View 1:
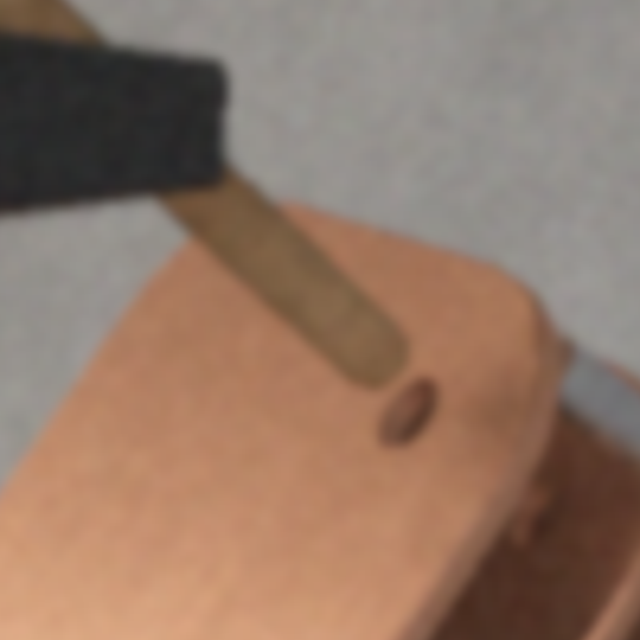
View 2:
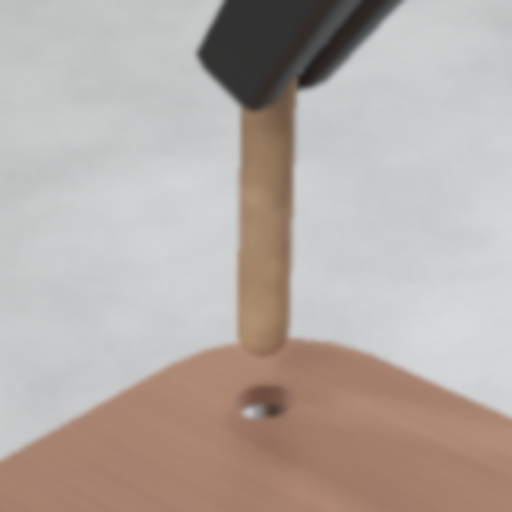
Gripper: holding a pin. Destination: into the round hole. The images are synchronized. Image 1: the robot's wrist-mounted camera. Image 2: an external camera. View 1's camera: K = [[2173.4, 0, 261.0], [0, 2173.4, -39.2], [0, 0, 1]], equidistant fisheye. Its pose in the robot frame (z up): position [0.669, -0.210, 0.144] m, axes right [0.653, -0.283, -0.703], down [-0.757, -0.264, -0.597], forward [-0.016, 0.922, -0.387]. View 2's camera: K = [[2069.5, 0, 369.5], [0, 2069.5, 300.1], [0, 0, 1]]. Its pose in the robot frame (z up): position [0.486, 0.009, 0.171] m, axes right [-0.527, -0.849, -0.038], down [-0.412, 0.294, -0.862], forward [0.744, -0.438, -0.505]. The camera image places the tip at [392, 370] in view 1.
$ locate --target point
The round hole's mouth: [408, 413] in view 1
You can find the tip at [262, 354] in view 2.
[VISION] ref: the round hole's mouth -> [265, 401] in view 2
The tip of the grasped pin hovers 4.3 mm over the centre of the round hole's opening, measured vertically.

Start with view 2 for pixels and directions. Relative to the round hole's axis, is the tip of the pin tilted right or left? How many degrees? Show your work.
Tip at [262, 354]
20 mm back along its center line: [266, 170]
If it were straight, that would be at [249, 183]
The difference has a component of 18.5 px right
At about 9.98 px/mm, that's 18.5 / 9.98 = 1.9 mm
Its tail end leans asin(1.9 / 20) = 5° that way, so its tip points left
So: left, 5°
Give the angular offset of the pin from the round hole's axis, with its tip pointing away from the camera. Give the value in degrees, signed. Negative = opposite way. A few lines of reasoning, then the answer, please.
If it were straight, the pin would be seen about 58° from end-on
It's seen about 68° from end-on
Its tail end leans 68 - 58 = 10° away from the camera, so its tip points towards the camera
So: -10
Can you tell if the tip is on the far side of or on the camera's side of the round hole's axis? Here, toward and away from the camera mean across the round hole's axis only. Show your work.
View 2: tip at [262, 354], round hole at [265, 401]
View 1: tip at [392, 370], round hole at [408, 413]
Let g be the gap along the axis, d the offset away from view 2's camera, and s the offset to the right in view 2
s ≈ 0.1 mm
In view 2 it looks 4.9 mm out along the axis: 0.84 g + 0.54 d = 4.9
In view 1 it looks 2.8 mm out along the axis: 0.84 g - 0.32 d - 0.44 s = 2.8
Solving: g = 4.3 mm, d = 2.4 mm
So: far side
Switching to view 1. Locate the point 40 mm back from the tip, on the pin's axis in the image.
[51, 45]
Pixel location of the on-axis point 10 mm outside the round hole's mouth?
[316, 345]
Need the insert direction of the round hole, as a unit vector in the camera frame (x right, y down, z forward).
[0.70, 0.60, 0.39]
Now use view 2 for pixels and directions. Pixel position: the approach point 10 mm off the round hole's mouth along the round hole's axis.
[258, 319]
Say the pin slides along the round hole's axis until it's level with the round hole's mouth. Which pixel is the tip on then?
[265, 389]
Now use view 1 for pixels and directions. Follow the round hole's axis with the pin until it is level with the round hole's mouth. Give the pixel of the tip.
[431, 400]
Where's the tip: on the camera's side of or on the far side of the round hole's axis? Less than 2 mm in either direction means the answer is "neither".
neither
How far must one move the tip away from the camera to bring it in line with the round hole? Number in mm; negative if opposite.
1.4
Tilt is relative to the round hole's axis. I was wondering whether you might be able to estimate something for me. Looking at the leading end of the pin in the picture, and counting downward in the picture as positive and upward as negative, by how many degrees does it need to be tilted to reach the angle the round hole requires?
-5°
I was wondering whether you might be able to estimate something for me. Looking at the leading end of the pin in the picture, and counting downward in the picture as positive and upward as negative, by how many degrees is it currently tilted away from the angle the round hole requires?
+5°
